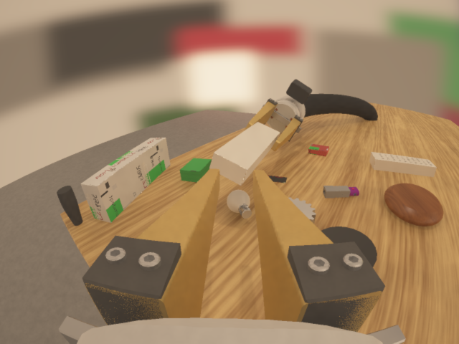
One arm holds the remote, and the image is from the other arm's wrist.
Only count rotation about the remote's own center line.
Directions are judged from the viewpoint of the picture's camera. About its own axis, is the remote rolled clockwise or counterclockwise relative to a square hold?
counterclockwise

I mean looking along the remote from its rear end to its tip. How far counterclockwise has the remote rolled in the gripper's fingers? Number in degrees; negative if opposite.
-8

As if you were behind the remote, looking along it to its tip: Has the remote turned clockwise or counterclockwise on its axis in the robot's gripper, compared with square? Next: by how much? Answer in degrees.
clockwise, 8 deg
